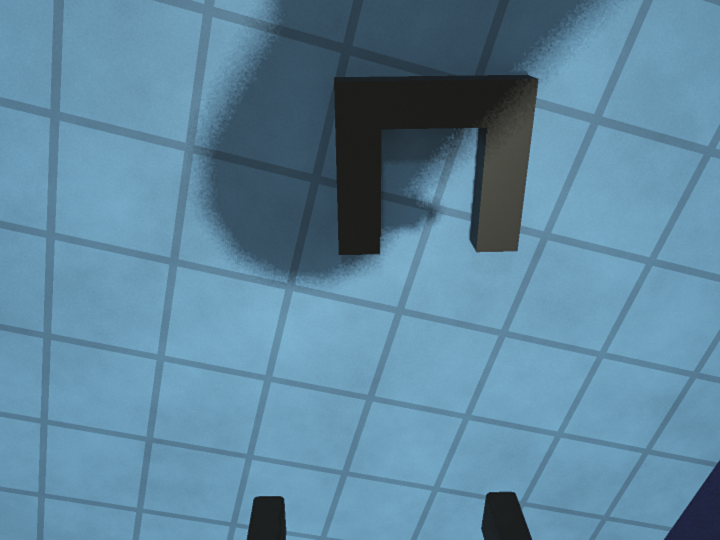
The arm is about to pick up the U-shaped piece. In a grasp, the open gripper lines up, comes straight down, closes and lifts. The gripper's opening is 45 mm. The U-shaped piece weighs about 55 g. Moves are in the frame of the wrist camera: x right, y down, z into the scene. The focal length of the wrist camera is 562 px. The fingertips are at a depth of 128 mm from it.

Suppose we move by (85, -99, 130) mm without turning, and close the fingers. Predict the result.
A finger hits the U-shaped piece on the way in.

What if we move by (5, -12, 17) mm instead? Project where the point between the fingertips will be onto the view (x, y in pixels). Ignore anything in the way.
(400, 436)

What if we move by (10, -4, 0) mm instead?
(428, 491)
